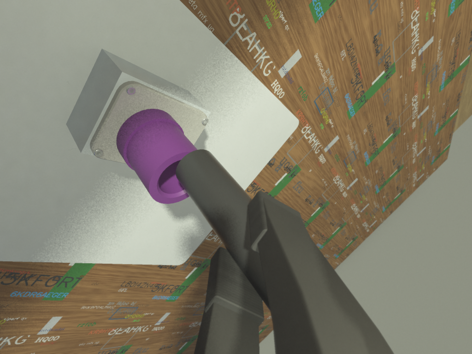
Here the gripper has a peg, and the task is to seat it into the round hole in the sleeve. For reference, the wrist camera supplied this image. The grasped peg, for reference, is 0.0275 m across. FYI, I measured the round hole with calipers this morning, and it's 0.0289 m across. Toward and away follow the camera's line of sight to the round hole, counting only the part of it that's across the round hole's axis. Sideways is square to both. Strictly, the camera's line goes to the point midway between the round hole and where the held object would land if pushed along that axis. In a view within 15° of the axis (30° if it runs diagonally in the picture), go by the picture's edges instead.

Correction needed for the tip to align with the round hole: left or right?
left
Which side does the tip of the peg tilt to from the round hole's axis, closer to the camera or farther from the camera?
farther
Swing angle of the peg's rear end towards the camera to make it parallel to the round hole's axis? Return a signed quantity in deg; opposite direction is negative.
-3
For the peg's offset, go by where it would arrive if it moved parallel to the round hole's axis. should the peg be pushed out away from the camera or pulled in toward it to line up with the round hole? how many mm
pushed out away from the camera, 6 mm
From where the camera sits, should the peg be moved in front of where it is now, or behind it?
behind
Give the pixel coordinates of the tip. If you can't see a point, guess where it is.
(194, 165)
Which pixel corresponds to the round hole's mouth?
(180, 178)
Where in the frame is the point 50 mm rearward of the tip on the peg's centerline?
(234, 217)
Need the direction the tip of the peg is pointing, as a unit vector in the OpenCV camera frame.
[-0.53, -0.59, 0.60]
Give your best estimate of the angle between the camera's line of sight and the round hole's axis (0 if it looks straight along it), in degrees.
50°
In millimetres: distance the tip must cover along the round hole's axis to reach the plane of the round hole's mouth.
4 mm
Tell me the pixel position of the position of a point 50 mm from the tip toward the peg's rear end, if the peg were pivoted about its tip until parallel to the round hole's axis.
(237, 217)
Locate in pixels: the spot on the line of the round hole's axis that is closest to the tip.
(182, 182)
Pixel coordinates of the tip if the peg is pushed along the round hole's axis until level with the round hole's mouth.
(191, 162)
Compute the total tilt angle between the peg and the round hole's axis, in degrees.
3°
